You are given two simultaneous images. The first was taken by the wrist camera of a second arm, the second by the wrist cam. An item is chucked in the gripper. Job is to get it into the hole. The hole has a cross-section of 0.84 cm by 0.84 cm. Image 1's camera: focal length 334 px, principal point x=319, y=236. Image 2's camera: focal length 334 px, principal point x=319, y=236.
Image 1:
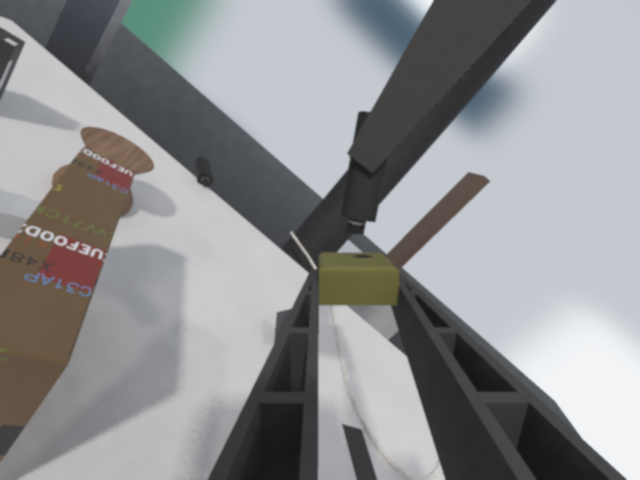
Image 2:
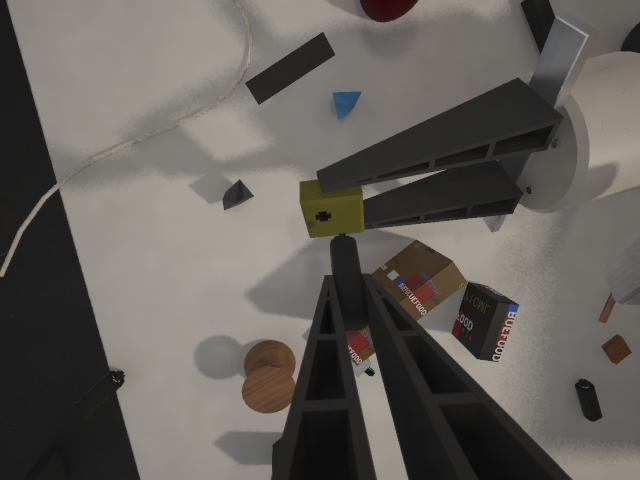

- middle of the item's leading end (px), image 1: x=355, y=232
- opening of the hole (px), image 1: x=362, y=256
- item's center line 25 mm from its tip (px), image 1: x=365, y=174
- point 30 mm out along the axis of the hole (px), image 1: x=363, y=190
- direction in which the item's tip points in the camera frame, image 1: [-0.16, 0.97, 0.17]
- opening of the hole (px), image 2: x=323, y=216
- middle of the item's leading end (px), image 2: x=341, y=238
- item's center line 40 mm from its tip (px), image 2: x=350, y=303
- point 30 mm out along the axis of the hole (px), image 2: x=326, y=265
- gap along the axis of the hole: 12 mm
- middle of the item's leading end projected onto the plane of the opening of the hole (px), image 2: x=340, y=219
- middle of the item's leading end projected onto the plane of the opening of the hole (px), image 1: x=354, y=260
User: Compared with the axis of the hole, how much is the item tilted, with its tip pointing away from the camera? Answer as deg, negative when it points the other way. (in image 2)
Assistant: 10
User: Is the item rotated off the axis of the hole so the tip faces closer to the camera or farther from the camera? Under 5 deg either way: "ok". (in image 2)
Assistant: farther
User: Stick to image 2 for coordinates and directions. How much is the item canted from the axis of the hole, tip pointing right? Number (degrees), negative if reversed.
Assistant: -1
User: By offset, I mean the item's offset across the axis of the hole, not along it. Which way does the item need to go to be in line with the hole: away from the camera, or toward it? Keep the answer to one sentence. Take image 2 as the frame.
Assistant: It needs to go toward the camera.
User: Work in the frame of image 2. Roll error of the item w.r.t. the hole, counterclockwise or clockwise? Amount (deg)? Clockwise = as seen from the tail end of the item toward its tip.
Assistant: clockwise, 8 deg
